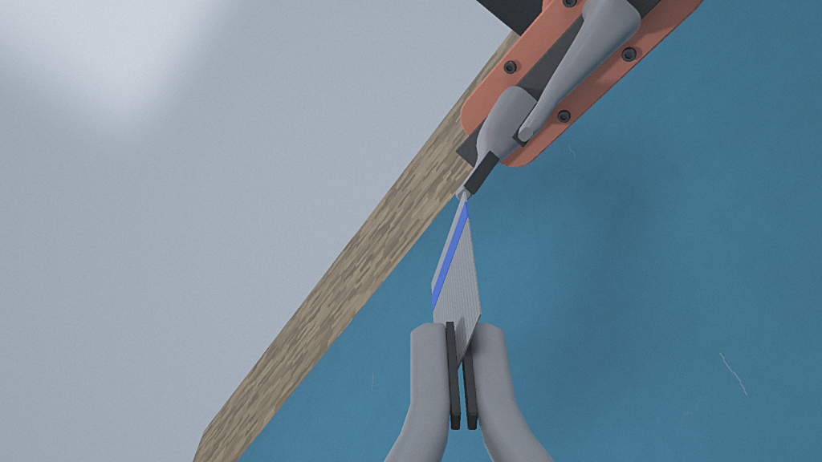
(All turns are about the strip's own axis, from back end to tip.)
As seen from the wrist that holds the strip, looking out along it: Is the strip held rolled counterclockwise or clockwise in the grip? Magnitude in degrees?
14 degrees clockwise
